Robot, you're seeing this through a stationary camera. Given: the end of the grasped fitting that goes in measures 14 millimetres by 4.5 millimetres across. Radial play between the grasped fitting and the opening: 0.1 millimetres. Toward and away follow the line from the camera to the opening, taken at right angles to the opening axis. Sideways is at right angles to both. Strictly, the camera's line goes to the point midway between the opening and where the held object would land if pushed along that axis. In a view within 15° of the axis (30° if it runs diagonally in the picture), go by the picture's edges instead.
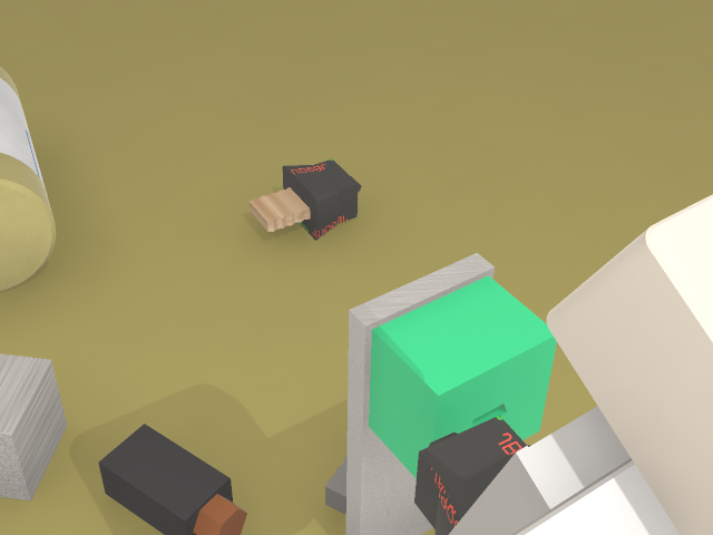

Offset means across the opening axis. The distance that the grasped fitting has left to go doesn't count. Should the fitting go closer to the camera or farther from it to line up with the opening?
Farther
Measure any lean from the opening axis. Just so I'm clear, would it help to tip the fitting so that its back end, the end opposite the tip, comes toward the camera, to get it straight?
No
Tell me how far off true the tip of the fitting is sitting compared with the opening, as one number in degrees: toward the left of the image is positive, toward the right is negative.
-3°
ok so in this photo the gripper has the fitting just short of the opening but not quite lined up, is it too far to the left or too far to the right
too far to the left
